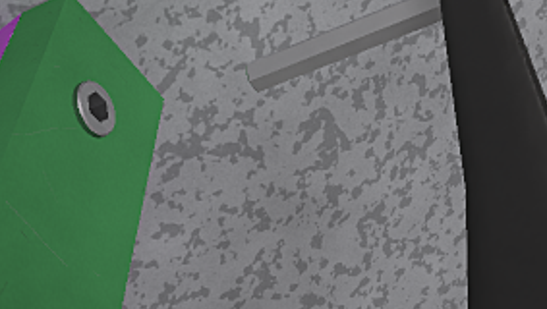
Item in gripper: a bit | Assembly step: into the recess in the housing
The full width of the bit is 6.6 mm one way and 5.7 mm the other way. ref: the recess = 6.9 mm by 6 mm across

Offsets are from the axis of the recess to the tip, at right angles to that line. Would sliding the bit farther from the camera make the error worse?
Yes
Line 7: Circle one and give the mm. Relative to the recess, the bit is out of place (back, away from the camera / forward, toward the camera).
Back, away from the camera, 3.5 mm
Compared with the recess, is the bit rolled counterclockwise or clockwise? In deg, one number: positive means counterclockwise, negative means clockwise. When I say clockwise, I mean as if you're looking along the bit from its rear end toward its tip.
0.0
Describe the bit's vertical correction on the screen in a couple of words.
Move it up
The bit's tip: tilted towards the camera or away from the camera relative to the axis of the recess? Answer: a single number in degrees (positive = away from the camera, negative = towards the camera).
0.0
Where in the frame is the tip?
(252, 77)
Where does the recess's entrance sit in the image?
(98, 107)
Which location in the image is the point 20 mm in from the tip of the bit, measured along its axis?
(345, 40)
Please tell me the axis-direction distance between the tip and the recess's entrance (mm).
31.9
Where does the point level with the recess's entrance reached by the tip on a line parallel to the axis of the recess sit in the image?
(117, 131)
